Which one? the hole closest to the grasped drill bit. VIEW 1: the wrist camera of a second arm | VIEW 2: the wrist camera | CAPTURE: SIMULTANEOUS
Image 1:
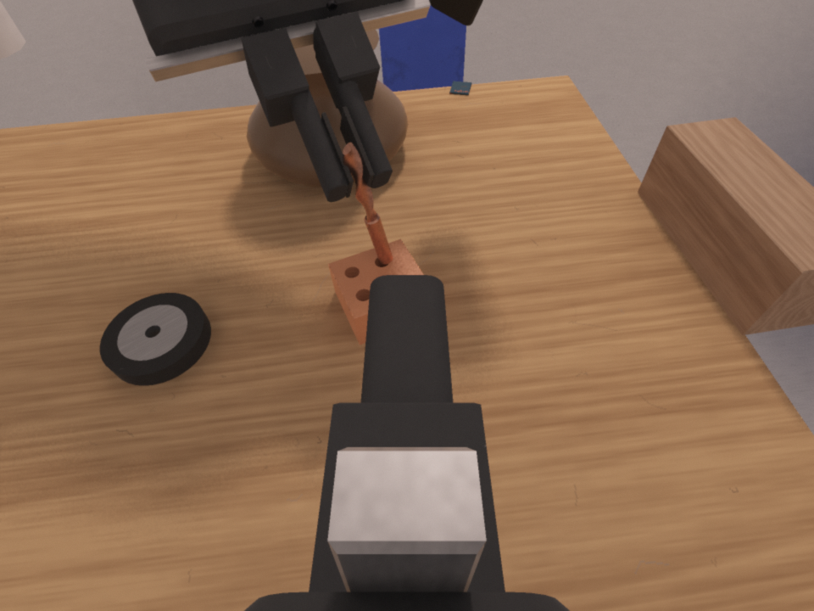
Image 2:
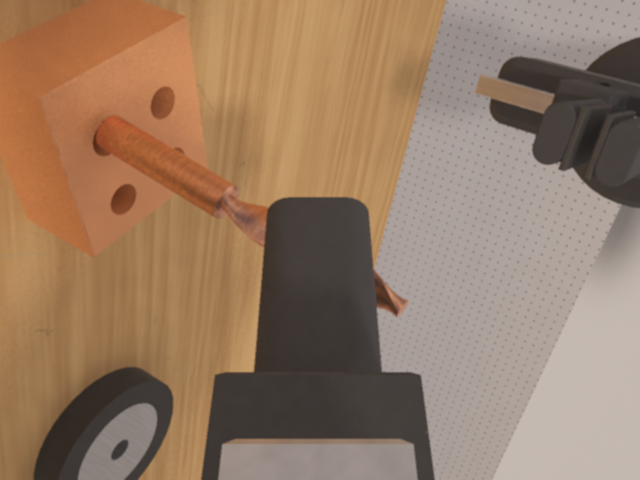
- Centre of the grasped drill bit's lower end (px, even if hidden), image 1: (386, 259)
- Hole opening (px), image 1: (382, 261)
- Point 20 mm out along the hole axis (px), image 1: (378, 235)
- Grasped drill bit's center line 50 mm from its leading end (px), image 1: (363, 193)
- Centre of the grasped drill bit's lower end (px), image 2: (107, 130)
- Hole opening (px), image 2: (107, 139)
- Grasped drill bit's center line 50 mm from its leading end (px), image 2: (291, 241)
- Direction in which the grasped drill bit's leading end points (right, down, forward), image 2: [-0.83, -0.50, 0.26]
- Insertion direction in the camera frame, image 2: [-0.83, -0.40, 0.38]
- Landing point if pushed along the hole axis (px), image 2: (105, 129)
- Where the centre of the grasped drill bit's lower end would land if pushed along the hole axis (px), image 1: (386, 260)

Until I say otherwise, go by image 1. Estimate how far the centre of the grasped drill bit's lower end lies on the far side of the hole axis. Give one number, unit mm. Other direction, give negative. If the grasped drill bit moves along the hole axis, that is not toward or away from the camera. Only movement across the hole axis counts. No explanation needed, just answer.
0.7

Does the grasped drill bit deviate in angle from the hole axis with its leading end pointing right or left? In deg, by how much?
Right, 8°

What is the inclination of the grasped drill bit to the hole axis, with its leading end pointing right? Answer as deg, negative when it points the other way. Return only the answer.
8

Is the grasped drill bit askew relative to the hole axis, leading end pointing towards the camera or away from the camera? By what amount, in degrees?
Away, 4°

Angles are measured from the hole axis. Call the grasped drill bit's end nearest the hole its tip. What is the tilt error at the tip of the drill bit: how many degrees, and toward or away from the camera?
4° away from the camera

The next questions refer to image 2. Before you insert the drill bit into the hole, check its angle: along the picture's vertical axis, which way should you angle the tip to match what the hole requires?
Down
